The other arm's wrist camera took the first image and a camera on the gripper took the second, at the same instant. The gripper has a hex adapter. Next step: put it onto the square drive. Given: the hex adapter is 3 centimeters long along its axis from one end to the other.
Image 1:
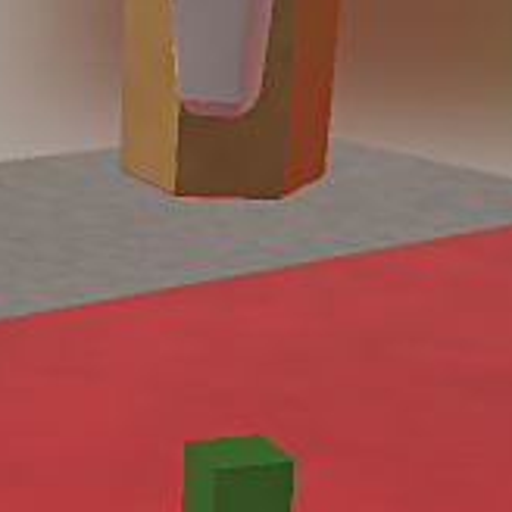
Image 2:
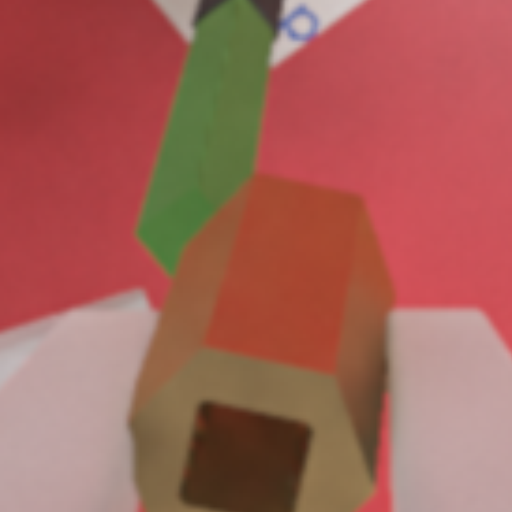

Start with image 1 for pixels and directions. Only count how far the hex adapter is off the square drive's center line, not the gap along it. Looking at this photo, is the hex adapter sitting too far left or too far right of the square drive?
It's sitting too far left.

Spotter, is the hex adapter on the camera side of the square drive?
No

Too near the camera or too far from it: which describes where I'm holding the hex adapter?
Too far from it.

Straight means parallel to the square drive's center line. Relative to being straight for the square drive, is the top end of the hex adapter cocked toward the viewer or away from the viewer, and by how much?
Toward the viewer, 3.6°
